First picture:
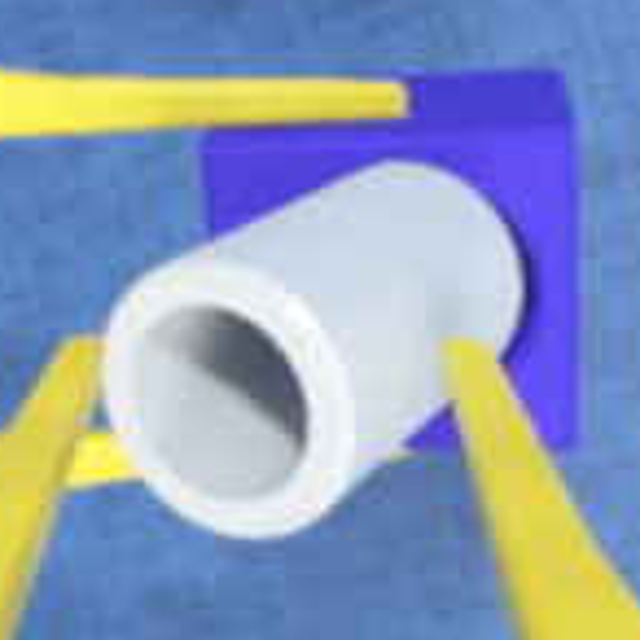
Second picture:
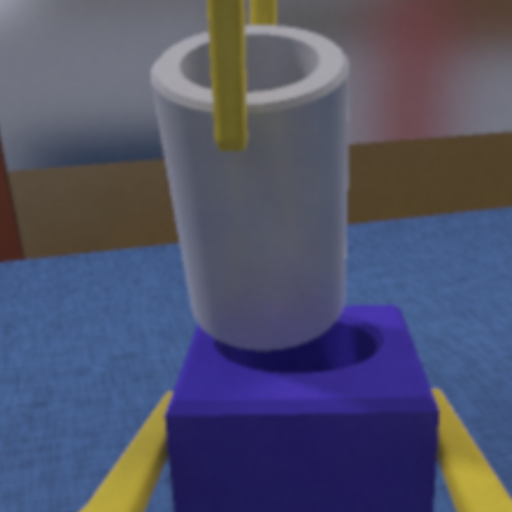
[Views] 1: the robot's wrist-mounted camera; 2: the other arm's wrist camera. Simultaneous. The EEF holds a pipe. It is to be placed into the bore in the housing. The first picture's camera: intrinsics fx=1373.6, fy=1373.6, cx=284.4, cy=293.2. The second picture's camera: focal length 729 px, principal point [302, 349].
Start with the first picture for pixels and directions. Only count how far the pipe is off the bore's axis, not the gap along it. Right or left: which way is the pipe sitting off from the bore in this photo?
left
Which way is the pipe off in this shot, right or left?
It's off to the left.
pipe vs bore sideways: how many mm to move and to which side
2 mm, right
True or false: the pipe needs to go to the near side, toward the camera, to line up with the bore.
False
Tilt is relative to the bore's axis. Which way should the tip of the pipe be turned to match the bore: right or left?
Left
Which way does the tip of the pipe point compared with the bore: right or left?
Right
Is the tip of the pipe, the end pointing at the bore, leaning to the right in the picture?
Yes
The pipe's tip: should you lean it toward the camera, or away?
away
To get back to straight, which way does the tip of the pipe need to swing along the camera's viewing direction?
Away from the camera
